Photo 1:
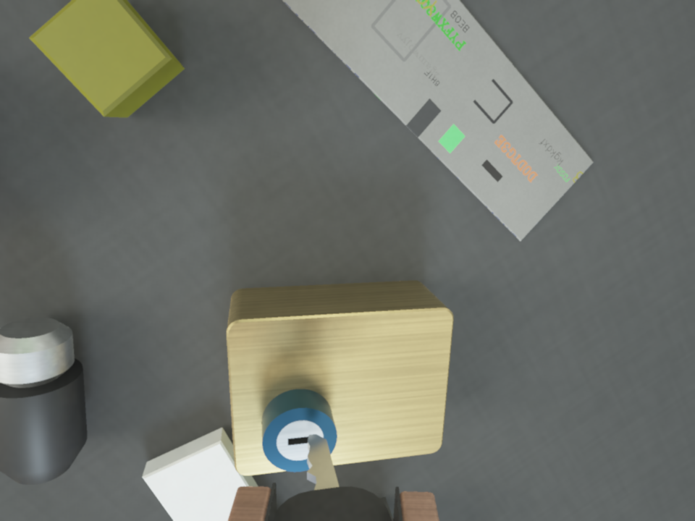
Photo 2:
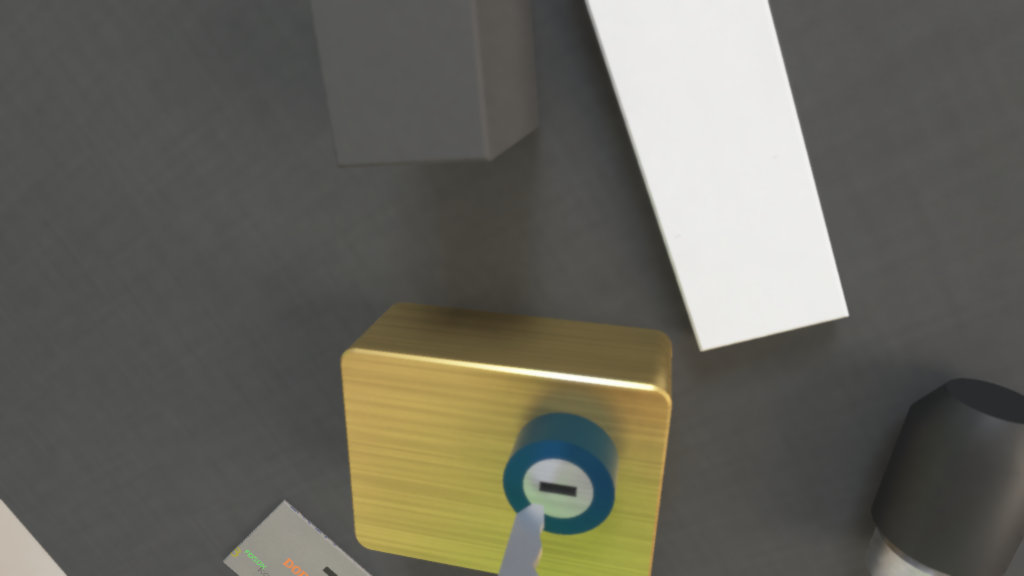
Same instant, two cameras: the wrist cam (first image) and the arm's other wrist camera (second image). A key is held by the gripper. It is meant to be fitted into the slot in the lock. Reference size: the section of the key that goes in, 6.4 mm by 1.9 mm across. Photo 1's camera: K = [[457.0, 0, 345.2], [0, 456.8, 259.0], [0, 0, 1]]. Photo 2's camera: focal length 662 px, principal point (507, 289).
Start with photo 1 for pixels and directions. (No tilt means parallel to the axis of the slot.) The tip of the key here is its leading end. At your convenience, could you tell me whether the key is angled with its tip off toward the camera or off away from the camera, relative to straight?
Away

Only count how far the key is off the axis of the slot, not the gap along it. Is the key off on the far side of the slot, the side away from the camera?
No

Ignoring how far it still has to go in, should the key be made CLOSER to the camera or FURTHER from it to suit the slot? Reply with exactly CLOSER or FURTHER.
FURTHER

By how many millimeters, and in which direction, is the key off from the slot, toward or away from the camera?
2.2 mm toward the camera

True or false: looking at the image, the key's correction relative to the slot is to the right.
False

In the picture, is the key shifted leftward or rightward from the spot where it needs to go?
It's shifted rightward.
